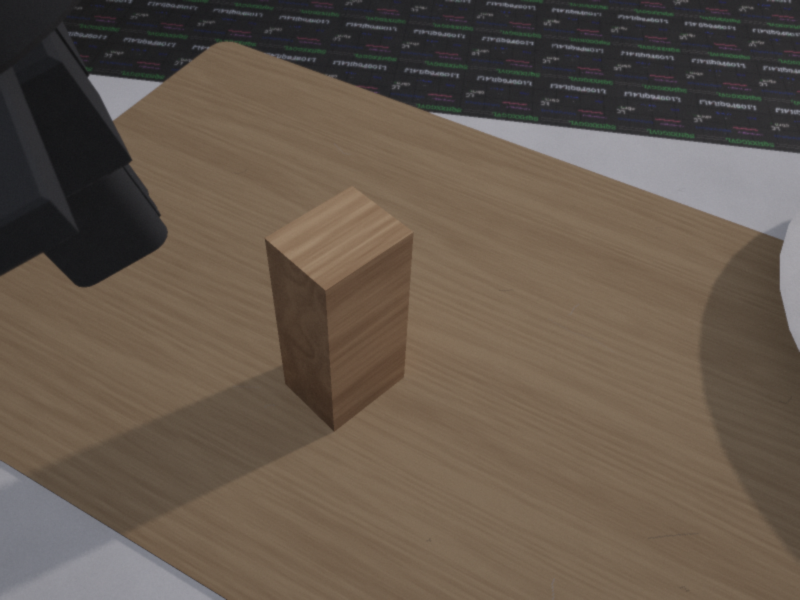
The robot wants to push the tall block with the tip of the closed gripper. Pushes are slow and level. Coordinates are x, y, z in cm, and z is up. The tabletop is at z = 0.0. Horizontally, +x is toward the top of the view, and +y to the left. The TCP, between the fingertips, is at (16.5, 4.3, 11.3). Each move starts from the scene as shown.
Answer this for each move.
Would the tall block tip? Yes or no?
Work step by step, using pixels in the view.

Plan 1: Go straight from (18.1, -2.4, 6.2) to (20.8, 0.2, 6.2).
Center of mass: (342, 315)
Path: (450, 340) to (349, 261)
The push is 6.2 cm up, and the edge of the base is 1.2 cm past the center of mass.
Tipping takes table friction over about 0.2, and most tables have more.
Answer: Yes

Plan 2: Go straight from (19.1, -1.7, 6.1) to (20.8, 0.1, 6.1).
Center of mass: (342, 315)
Path: (421, 311) to (352, 262)
The push is 6.1 cm up, and the edge of the base is 1.3 cm past the center of mass.
Tipping takes table friction over about 0.2, and most tables have more.
Answer: Yes
